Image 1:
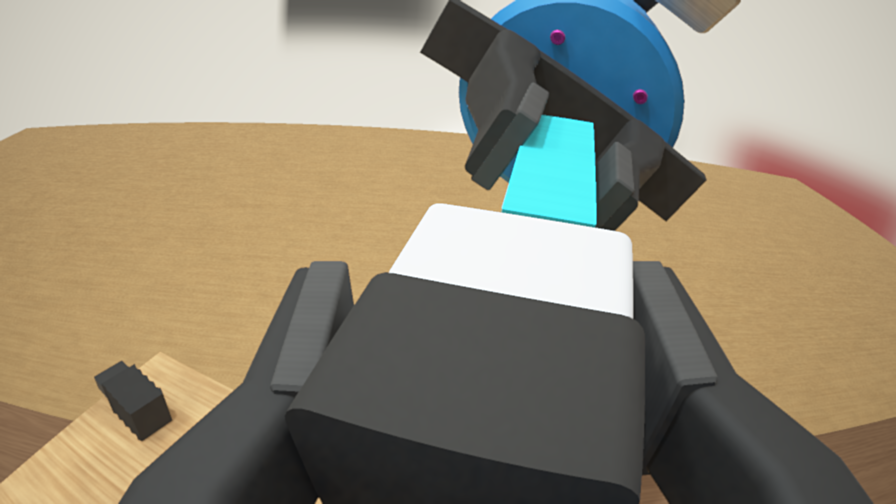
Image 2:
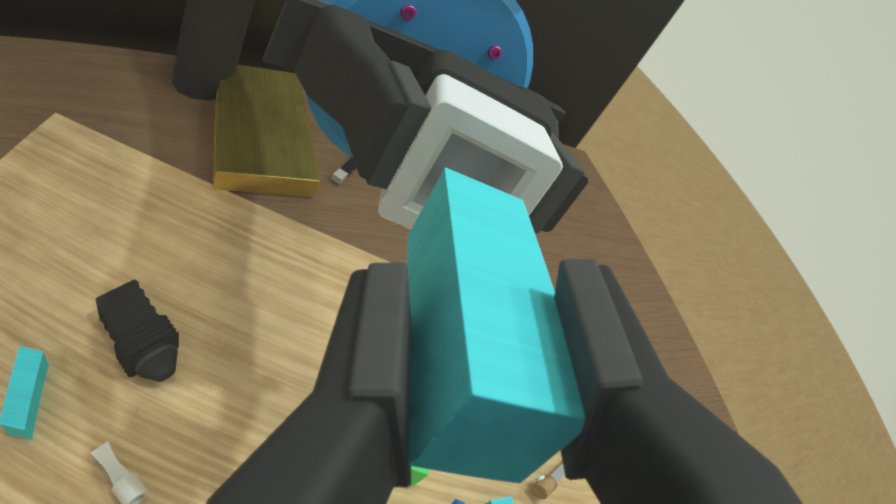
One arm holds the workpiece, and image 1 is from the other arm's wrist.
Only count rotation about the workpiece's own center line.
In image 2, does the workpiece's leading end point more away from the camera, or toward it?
away

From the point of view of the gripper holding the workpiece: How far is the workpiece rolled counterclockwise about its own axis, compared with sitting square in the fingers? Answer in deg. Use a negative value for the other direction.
-27

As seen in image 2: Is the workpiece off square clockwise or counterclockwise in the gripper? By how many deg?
clockwise, 27 deg
